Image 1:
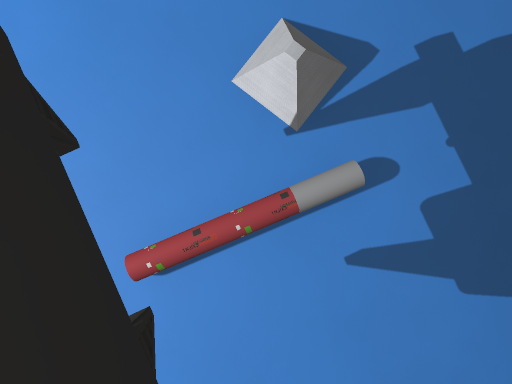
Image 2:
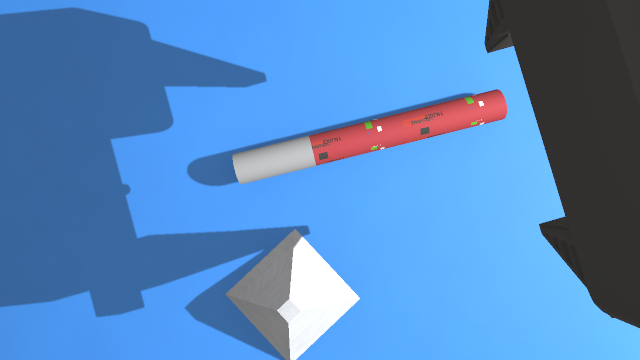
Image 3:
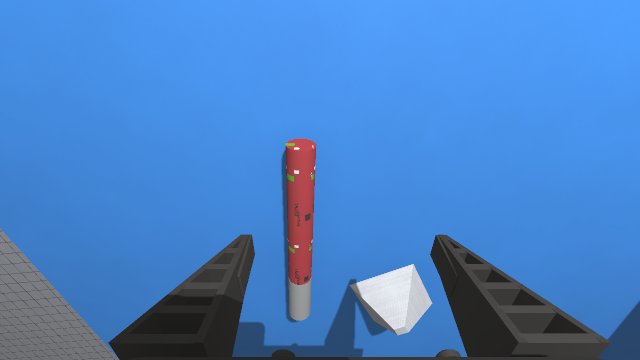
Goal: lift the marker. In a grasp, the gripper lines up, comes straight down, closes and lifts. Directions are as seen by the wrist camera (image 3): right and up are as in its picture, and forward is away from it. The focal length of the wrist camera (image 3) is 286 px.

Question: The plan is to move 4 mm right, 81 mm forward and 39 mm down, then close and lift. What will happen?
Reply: A finger catches its edge, and pushes it aside.

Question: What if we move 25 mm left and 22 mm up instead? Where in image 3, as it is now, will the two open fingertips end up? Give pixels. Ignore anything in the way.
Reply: (188, 187) and (367, 188)

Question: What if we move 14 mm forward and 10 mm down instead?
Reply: (260, 260) and (420, 260)
